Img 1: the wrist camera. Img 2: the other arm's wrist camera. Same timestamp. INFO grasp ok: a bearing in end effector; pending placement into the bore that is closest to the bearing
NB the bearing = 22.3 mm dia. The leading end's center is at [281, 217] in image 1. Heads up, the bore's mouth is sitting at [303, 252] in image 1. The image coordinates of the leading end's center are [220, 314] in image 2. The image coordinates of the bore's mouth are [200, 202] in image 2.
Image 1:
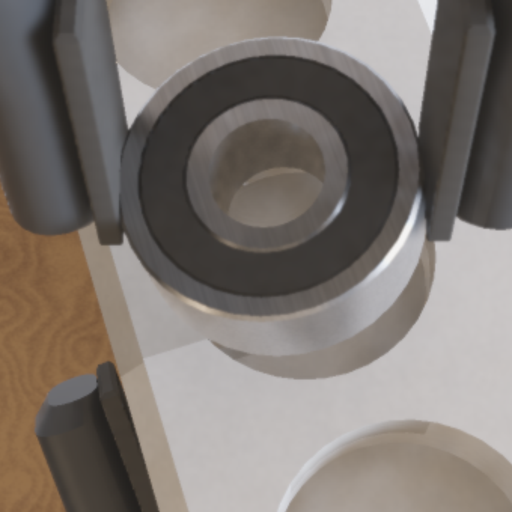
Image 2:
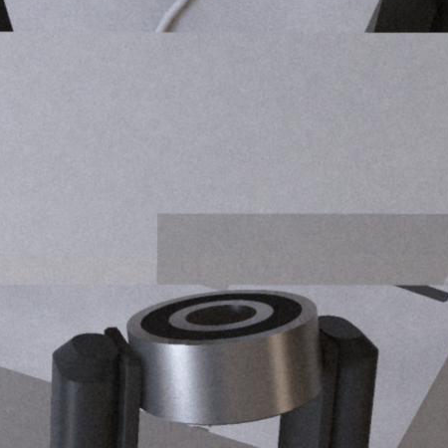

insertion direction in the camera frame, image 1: [0.06, 0.36, 0.93]
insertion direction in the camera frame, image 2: [0.00, -1.00, -0.06]
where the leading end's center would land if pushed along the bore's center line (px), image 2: [221, 203]
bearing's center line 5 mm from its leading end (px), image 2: [225, 356]
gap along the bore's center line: 13 mm
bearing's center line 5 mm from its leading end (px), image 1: [273, 192]
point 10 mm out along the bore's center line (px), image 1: [305, 209]
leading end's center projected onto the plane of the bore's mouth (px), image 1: [281, 272]
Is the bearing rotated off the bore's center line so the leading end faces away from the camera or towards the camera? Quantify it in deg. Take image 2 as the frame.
towards, 3 deg
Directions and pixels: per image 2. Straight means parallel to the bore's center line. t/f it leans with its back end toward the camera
false
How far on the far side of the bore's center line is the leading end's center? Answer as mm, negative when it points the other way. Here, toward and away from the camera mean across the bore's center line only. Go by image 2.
-1
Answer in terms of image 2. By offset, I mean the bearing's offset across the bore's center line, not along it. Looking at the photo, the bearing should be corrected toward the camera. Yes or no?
No
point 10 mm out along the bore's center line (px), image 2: [199, 286]
